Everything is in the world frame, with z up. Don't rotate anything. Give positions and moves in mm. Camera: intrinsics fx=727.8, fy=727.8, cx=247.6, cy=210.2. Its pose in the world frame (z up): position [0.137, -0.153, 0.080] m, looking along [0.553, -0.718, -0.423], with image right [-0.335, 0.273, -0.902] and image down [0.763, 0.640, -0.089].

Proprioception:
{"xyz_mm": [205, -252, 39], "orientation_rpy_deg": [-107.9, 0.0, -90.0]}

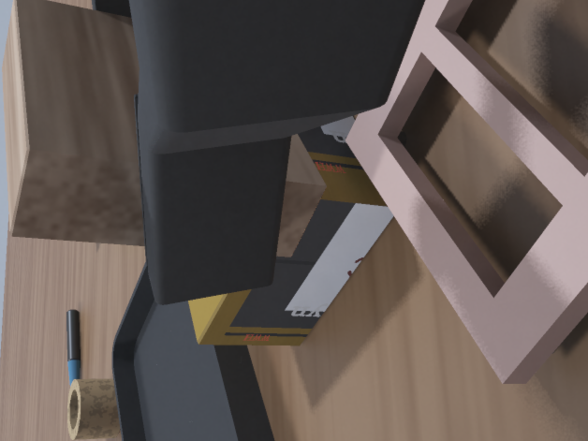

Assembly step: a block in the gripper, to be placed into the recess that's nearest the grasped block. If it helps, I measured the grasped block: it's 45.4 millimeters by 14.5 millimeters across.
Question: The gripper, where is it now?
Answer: [205, -252, 39]
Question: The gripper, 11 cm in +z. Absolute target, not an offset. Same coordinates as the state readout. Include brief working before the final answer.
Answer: Now at [205, -252, 39]
Move by [0, 0, 110]
x: 205 + 0 = 205
y: -252 + 0 = -252
z: 39 + 110 = 149
So: [205, -252, 149]
